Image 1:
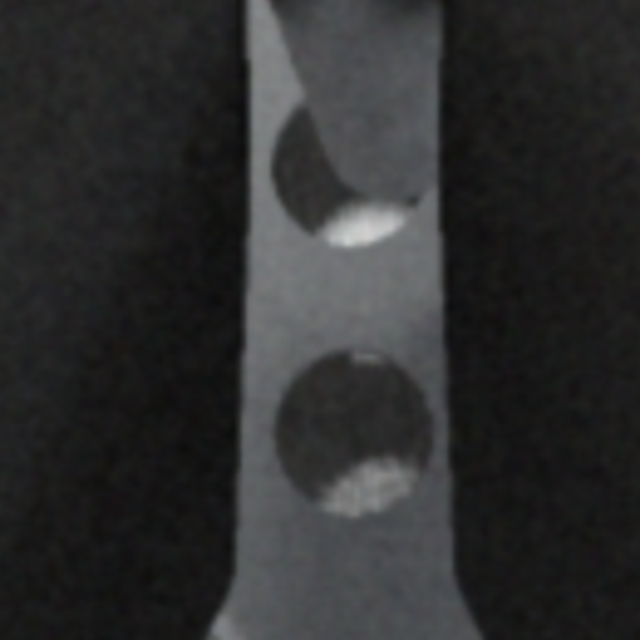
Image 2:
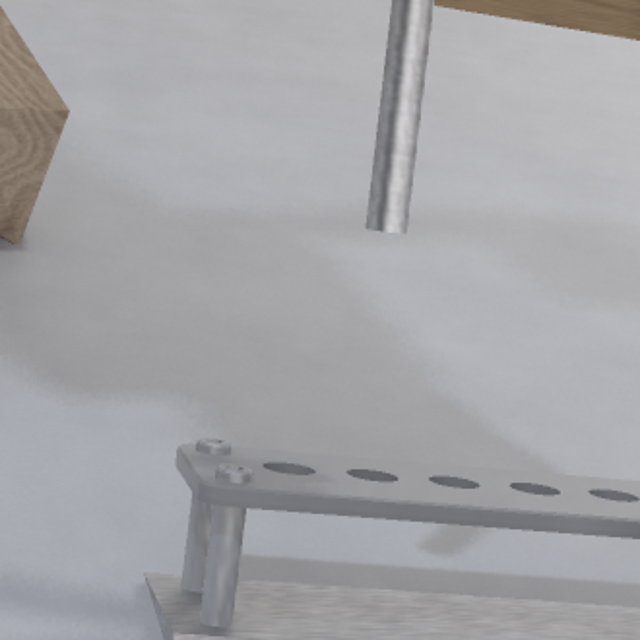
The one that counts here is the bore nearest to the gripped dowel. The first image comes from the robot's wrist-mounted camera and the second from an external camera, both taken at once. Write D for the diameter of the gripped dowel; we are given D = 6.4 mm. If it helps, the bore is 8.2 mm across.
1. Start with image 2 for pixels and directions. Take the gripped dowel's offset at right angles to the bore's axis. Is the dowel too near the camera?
Yes

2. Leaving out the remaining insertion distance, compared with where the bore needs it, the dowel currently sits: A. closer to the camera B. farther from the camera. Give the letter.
A

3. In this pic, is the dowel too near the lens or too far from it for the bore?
Too near

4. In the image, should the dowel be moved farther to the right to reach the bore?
Yes

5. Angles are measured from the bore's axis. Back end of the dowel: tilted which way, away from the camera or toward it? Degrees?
Away from the camera, 2°

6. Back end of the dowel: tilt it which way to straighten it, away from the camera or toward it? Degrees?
Toward the camera, 2°

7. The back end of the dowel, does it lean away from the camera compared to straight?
Yes
